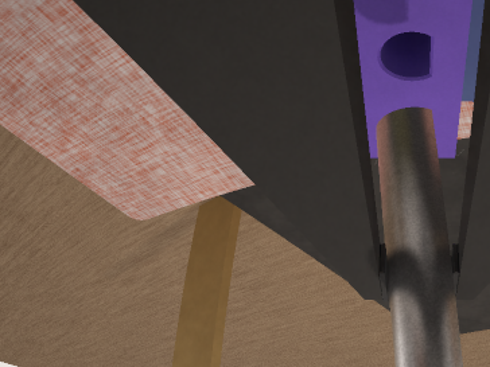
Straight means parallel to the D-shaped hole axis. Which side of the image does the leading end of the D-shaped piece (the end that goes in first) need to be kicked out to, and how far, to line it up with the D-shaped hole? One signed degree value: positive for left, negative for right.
-5°

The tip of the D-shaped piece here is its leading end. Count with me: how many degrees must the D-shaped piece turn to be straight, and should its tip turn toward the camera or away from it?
7 degrees, away from the camera.
